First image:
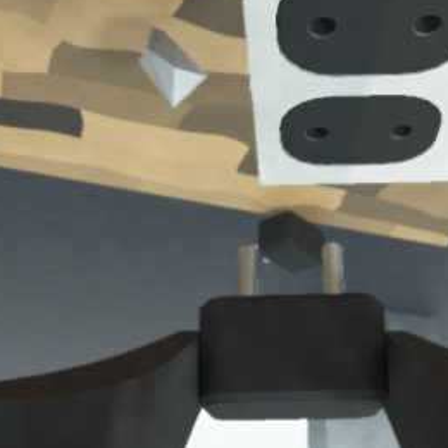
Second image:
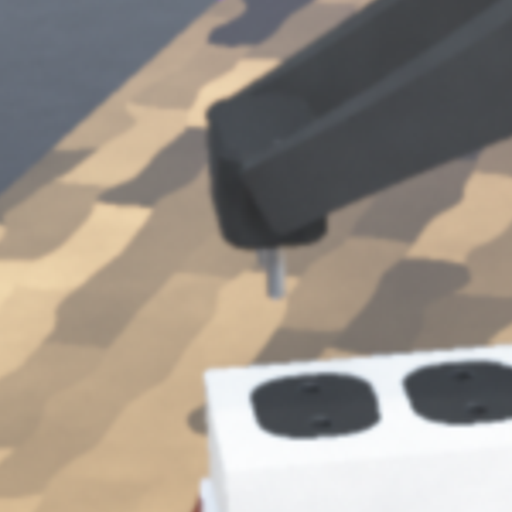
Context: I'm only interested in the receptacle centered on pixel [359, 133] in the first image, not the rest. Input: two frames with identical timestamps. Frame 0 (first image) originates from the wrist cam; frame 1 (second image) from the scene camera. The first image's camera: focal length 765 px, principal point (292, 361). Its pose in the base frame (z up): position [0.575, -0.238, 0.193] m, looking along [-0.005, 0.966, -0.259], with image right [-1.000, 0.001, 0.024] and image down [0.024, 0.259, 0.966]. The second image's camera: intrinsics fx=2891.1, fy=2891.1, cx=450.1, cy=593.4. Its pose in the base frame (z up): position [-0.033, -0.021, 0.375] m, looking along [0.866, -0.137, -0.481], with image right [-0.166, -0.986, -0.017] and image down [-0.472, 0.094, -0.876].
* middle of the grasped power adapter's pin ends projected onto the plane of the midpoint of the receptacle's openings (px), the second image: (276, 378)
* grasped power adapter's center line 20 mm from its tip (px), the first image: (292, 331)
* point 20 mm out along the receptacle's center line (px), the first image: (363, 214)
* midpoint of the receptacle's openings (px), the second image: (315, 404)
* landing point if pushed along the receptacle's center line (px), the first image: (287, 151)
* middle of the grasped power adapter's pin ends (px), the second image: (271, 280)
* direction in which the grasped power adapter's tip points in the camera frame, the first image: [-0.02, -0.97, 0.26]
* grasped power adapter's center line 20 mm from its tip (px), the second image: (267, 197)
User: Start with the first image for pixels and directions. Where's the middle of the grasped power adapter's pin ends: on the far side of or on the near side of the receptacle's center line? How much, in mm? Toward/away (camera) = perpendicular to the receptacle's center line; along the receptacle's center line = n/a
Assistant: far side, 6 mm
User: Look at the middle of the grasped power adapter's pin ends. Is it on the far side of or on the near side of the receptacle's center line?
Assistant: far side
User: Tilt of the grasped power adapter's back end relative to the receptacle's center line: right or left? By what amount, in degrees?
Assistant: 0°
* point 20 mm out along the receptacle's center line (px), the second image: (312, 323)
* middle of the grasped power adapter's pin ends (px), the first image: (289, 247)
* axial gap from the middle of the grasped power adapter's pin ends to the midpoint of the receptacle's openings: 24 mm
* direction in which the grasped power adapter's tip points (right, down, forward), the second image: [0.02, 0.88, 0.48]
